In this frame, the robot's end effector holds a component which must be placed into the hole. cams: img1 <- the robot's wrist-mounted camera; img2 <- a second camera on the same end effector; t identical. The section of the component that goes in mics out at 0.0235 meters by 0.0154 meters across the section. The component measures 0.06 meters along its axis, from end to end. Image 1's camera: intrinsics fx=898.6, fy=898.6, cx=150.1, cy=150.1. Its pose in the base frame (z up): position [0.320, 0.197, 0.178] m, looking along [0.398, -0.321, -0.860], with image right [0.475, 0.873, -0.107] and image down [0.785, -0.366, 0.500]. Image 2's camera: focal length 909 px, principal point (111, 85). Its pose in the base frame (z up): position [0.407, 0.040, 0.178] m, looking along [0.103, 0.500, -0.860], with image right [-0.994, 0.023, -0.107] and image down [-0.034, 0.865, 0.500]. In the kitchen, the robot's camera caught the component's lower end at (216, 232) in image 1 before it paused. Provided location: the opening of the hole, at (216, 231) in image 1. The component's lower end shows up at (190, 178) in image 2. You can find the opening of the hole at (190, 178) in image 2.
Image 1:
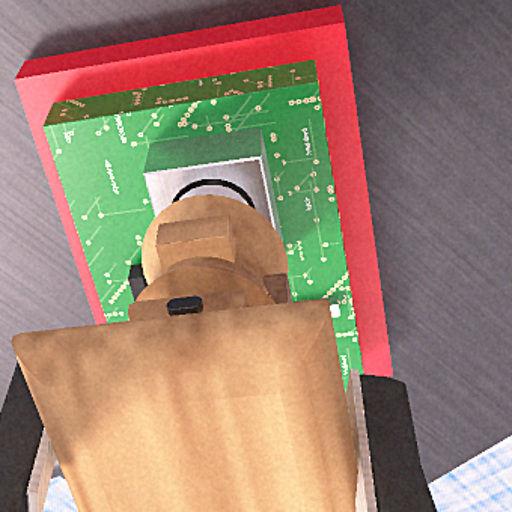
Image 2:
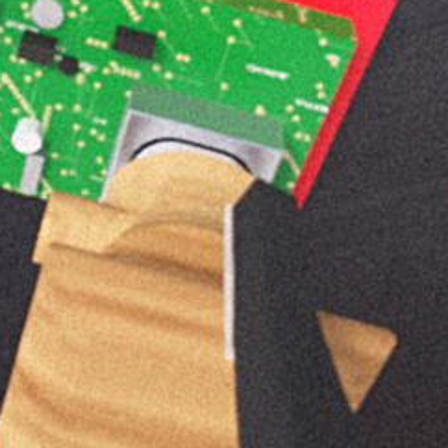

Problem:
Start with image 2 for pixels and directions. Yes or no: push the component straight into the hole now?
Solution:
Yes. It's lined up and straight, so push it straight in.
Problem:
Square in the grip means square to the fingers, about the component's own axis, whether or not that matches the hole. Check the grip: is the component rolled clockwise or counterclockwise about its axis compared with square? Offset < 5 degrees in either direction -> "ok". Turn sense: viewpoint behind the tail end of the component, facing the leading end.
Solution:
counterclockwise
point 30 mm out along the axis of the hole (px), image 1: (209, 334)
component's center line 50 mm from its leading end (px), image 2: (178, 376)
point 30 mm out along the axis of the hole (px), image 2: (184, 283)
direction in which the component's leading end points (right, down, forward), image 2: [0.11, -0.50, 0.86]
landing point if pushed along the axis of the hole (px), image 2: (190, 177)
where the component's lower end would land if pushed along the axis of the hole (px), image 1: (216, 231)
